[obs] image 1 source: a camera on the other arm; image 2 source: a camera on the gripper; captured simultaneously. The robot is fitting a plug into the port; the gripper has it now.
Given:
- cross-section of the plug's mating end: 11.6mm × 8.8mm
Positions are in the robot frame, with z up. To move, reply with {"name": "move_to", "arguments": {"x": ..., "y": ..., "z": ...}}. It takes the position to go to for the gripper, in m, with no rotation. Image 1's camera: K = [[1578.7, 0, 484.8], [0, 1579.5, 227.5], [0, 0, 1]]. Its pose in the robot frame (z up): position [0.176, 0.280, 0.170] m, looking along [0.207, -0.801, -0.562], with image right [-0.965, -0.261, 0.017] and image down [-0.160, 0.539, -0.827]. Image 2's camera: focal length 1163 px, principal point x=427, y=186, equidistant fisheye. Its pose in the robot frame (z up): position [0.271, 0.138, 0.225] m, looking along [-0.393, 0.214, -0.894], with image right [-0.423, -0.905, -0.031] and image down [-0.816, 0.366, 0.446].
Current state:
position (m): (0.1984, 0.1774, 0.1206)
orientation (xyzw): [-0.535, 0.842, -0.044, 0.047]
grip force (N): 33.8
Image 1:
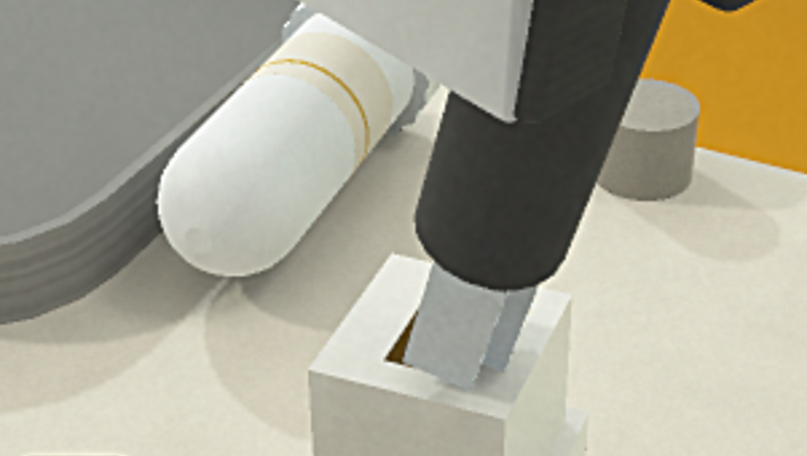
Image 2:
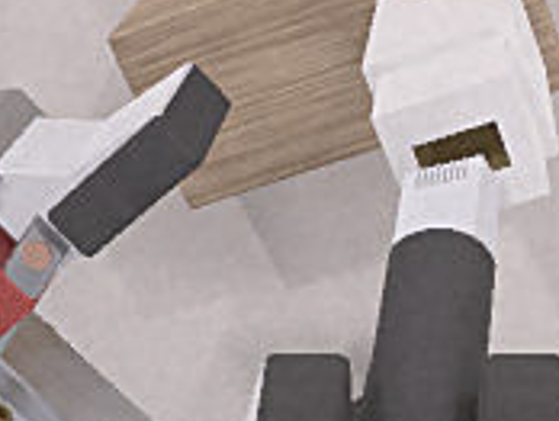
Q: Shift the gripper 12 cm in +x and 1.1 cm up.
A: {"name": "move_to", "arguments": {"x": 0.3184, "y": 0.1774, "z": 0.1316}}
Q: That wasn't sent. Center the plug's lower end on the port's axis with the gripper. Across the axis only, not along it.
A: {"name": "move_to", "arguments": {"x": 0.2003, "y": 0.1752, "z": 0.1206}}
